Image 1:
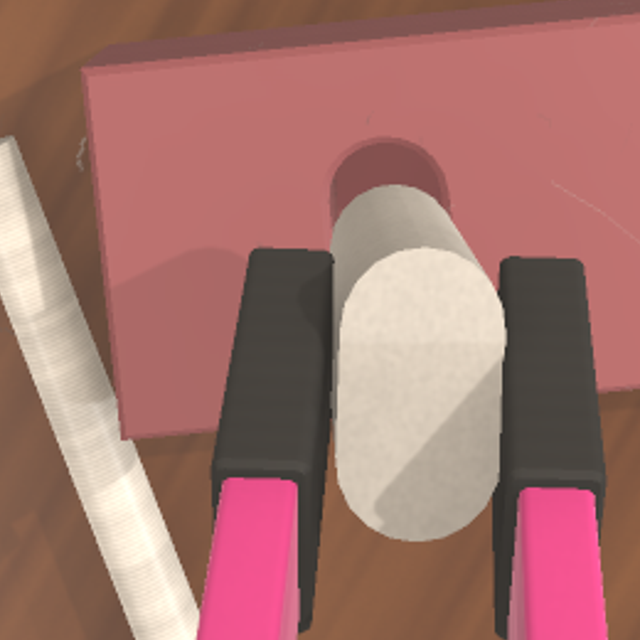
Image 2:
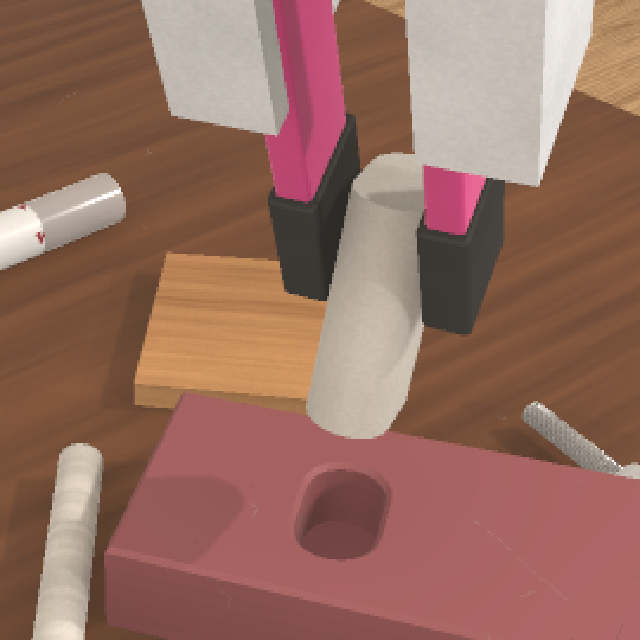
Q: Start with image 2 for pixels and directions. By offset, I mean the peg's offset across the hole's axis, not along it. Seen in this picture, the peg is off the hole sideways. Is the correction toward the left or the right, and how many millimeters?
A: Toward the left, 1.1 mm
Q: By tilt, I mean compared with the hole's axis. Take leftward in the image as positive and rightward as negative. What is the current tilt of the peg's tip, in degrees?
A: 6.4°
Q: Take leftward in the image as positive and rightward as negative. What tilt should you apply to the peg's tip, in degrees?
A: -6.4°
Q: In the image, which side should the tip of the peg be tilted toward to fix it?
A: Right
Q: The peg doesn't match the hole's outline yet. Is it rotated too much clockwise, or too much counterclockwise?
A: It's rotated too much clockwise.
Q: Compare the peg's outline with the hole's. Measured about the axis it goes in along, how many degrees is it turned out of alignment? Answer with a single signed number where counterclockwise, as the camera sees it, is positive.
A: -7.7 degrees
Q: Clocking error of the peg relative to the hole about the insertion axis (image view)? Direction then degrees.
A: CW 7.7 deg
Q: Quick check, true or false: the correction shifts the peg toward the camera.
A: True
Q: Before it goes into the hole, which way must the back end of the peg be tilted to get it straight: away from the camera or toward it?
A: The back end must be tilted 6.5° toward the camera.
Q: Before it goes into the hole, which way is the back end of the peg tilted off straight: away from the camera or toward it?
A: The back end is tilted 6.5° away from the camera.
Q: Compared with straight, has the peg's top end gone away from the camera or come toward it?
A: Away
